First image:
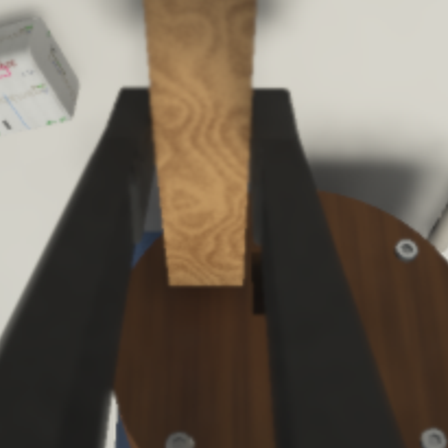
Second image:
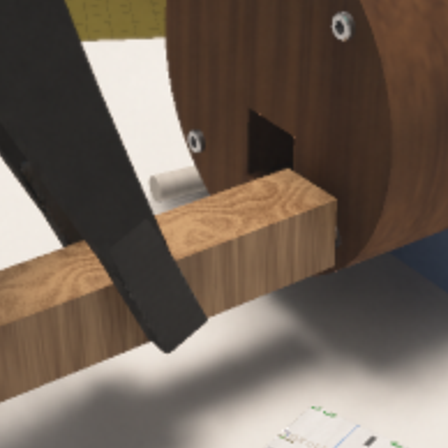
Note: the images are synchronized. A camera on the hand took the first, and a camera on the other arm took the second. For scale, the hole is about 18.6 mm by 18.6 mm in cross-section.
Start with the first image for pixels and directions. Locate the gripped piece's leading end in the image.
(206, 254)

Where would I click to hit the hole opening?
(288, 282)

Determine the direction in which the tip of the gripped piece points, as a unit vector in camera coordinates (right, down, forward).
[-0.08, 0.67, 0.74]

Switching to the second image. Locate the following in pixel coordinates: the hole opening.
(269, 156)

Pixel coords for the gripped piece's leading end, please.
(311, 216)

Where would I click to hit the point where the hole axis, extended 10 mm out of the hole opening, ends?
(235, 166)

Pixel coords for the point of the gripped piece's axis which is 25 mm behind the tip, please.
(224, 250)

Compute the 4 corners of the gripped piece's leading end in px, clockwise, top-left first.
(288, 168), (337, 199), (334, 266), (287, 233)

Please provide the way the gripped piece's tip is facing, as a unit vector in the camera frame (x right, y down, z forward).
[0.76, -0.27, 0.59]

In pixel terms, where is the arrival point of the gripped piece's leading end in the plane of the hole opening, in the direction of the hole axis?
(319, 214)

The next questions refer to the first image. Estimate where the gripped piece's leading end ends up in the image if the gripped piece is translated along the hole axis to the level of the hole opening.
(206, 259)

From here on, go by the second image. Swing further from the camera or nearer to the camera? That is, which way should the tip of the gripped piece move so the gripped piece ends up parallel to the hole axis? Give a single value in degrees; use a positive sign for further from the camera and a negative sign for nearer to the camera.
-0.5

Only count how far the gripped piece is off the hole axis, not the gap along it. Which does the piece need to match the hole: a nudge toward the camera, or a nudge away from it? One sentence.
It needs a nudge away from the camera.

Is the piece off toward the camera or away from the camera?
toward the camera

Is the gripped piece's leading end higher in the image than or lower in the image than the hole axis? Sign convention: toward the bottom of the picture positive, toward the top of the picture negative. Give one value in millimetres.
+16.9

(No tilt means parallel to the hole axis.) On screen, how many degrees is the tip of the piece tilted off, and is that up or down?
1.8°, up

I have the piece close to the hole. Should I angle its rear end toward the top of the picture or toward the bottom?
Top

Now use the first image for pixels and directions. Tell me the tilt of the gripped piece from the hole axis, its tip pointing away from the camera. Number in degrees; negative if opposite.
-1.0

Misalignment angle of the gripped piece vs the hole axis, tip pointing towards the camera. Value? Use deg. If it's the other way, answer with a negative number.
+1.0

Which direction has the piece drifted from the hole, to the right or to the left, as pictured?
It has drifted to the left.
